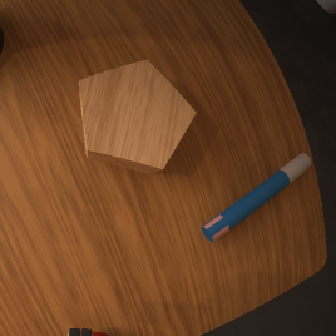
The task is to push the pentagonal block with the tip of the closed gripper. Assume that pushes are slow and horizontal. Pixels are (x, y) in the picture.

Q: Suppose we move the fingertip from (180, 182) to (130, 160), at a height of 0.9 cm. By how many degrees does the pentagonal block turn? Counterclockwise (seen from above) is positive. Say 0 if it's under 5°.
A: -28
